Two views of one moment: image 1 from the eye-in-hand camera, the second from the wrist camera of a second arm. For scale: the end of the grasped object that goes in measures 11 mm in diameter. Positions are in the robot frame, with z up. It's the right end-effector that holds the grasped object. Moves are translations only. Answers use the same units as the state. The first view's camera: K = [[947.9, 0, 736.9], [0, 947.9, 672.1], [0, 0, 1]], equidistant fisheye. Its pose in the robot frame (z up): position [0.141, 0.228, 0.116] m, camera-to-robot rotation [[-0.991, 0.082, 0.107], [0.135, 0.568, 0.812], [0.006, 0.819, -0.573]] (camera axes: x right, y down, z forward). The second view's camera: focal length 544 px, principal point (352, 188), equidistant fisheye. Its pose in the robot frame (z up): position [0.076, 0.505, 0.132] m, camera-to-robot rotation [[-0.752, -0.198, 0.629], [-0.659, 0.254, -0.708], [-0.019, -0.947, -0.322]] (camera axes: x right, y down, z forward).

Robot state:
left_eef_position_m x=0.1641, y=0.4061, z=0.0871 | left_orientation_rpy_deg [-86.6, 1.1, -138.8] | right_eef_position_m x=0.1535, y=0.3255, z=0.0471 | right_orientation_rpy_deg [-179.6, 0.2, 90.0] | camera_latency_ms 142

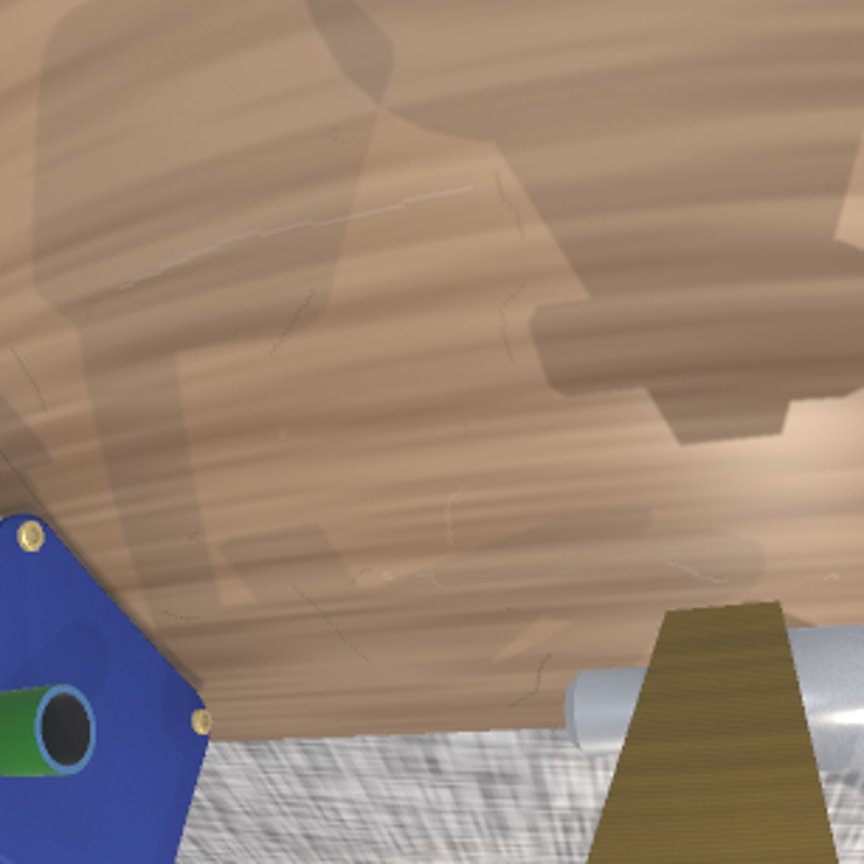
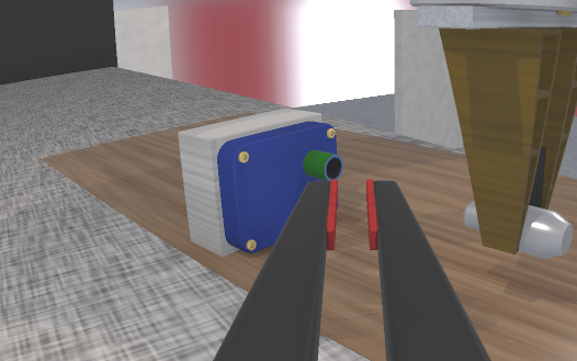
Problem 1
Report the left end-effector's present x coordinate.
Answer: 0.1641
